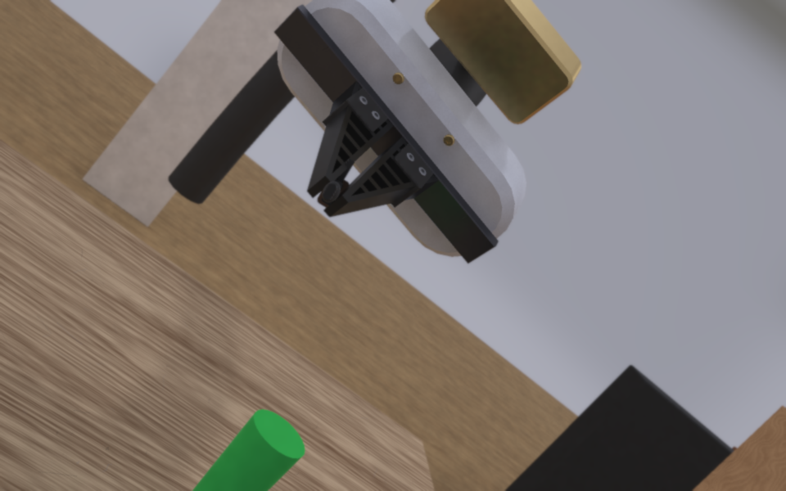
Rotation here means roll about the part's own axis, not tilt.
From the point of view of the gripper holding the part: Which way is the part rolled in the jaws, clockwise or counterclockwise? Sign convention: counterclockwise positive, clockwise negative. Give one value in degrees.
-18.2
